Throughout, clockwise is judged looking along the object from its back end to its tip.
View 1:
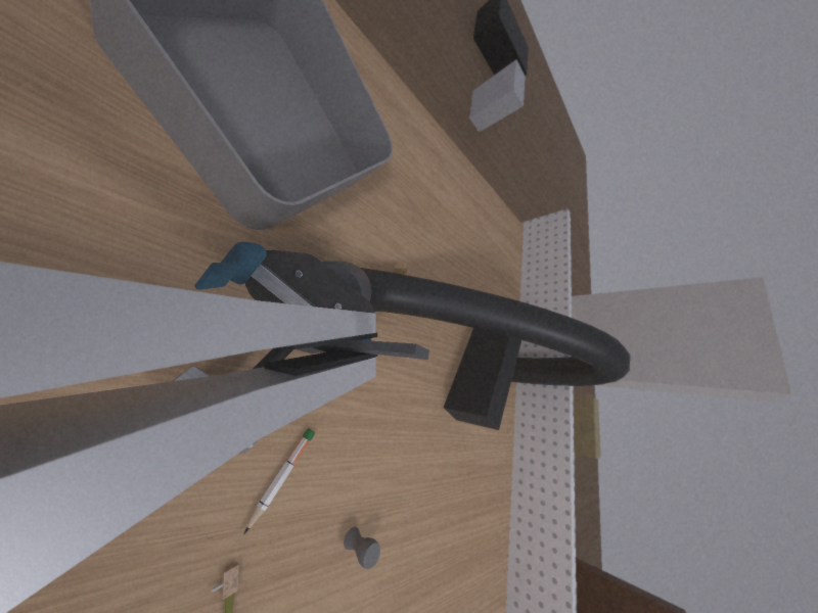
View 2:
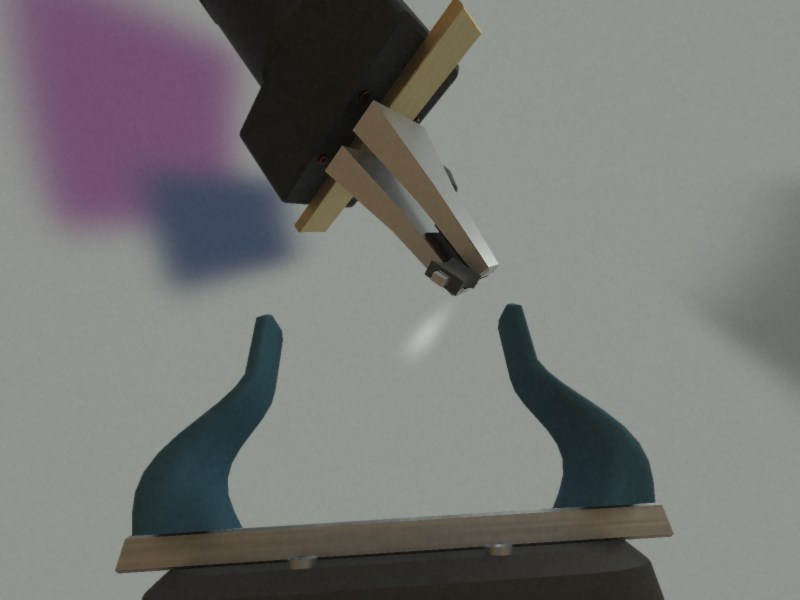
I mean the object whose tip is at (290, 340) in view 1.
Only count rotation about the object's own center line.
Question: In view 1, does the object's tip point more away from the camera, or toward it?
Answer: Away
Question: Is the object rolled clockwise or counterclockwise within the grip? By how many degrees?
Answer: Clockwise, 21 degrees
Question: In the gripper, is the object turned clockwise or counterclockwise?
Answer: Clockwise
